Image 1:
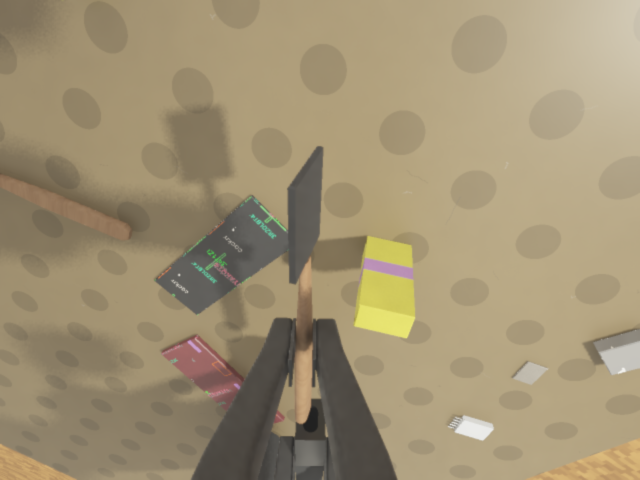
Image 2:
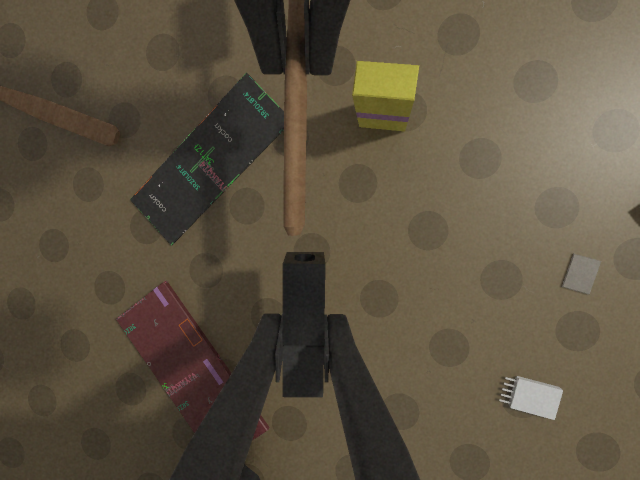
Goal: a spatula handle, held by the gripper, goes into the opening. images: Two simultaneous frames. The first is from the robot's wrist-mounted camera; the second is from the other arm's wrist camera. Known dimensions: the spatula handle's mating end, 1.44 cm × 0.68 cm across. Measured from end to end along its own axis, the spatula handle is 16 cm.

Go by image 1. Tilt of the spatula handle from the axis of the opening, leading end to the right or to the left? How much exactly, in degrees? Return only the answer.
0°

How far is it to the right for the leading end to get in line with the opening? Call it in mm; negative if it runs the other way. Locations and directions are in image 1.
5

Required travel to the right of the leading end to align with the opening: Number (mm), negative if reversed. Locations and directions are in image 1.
5

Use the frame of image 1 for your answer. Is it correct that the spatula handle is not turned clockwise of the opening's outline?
No

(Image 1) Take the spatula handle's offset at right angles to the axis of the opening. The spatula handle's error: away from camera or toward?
Toward the camera.

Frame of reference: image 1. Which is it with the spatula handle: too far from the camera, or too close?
Too close to the camera, 3 mm.

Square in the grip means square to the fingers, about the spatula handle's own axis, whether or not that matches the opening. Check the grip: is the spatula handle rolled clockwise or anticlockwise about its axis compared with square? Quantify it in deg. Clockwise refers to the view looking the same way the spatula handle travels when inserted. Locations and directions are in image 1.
16° clockwise

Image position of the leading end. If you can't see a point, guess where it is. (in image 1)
(302, 414)

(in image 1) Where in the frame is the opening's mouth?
(310, 418)

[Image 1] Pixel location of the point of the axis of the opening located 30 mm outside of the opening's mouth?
(311, 392)

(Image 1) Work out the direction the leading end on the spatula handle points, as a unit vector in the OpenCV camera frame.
[-0.04, 0.78, 0.62]

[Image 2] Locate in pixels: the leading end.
(294, 234)

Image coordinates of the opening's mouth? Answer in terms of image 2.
(304, 257)

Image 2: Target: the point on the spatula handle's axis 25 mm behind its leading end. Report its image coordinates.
(294, 176)

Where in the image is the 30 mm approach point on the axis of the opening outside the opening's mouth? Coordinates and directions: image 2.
(305, 189)

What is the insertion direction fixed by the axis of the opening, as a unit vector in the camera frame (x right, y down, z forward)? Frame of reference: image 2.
[-0.01, 0.99, 0.16]

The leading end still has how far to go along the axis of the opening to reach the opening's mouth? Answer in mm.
11 mm

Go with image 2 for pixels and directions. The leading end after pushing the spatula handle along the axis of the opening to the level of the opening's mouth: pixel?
(294, 258)

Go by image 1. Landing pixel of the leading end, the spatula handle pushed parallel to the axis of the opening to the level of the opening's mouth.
(302, 423)

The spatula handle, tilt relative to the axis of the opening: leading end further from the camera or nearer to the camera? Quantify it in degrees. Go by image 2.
0°

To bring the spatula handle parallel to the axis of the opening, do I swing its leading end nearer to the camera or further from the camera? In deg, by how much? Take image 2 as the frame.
0°
